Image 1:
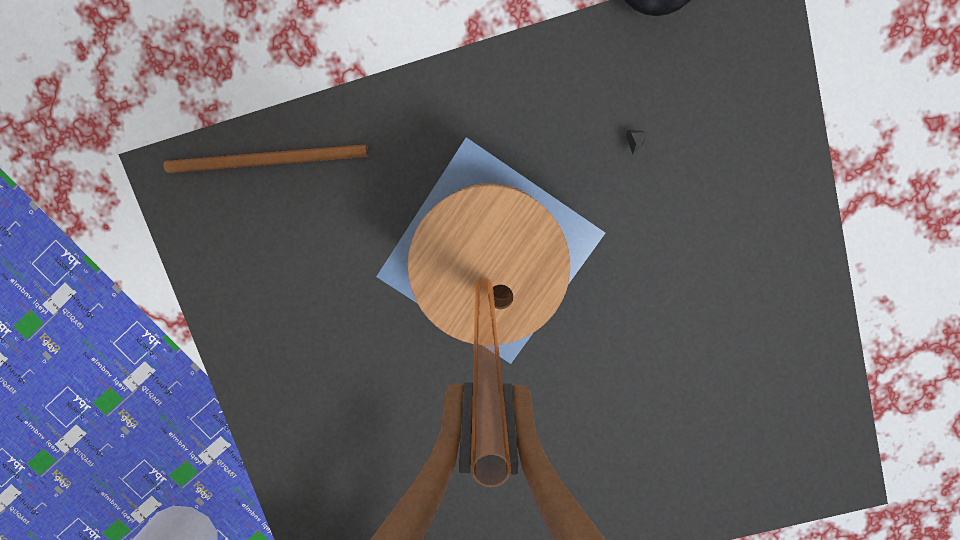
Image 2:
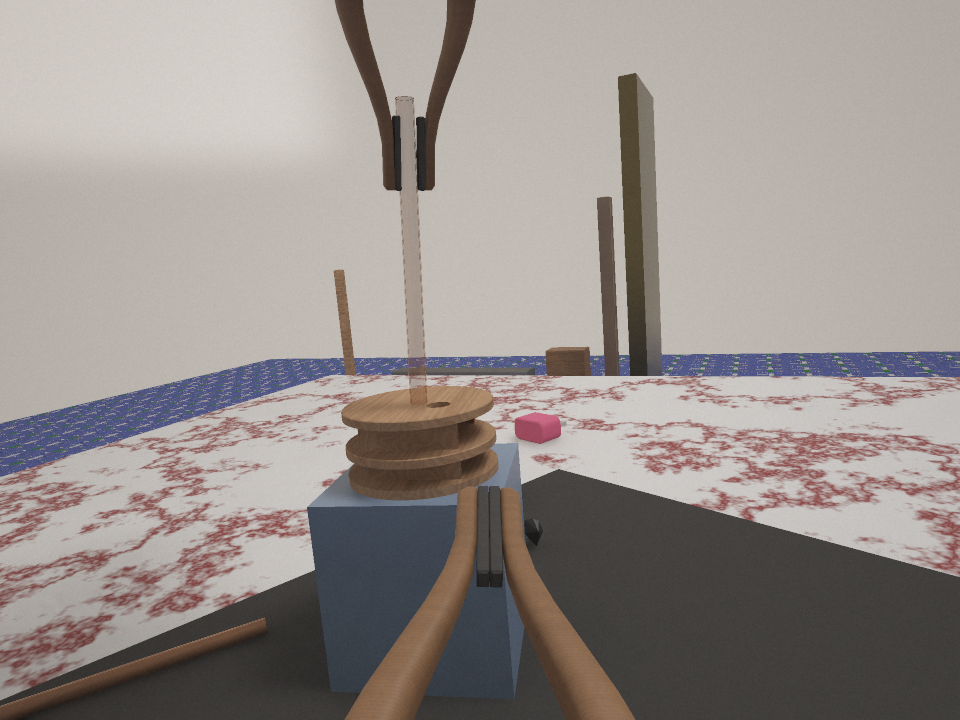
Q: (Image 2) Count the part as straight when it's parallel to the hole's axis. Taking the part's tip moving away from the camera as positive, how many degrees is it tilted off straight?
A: 3°
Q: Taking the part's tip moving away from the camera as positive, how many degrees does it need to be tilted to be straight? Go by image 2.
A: -3°
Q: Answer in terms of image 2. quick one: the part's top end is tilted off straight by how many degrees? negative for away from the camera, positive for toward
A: +3°
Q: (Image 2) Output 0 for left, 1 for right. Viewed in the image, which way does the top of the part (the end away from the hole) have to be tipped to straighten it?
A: 0
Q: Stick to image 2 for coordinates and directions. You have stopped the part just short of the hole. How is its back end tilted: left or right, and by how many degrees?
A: Right, 3°
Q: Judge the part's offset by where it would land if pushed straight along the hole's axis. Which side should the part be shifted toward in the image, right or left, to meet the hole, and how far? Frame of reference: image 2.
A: Right, 8.6 mm
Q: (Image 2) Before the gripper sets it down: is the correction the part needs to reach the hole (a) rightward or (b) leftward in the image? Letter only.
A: a
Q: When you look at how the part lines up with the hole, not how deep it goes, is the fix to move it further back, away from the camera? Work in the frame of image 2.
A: No
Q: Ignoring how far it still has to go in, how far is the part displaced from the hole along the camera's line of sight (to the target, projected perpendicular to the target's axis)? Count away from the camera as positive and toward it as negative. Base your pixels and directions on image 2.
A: +2.4 mm
